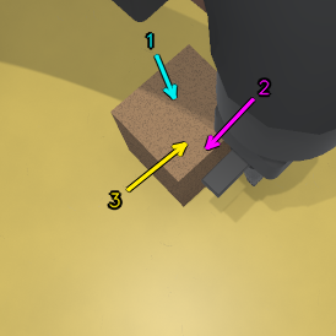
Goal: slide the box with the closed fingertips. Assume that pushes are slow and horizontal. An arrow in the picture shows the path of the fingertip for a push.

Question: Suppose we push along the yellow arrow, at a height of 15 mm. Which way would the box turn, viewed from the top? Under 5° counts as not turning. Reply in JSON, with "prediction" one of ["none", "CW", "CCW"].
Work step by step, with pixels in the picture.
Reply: The push goes from (128, 189) to (184, 144).
In the picture, it goes mostly right.
The center of mass is at (186, 132). Projected to the push's height, it's at (187, 143).
The push's line passes through the center of mass.
Pushing right, through the center of mass, slides it with almost no turn.
Answer: {"prediction": "none"}
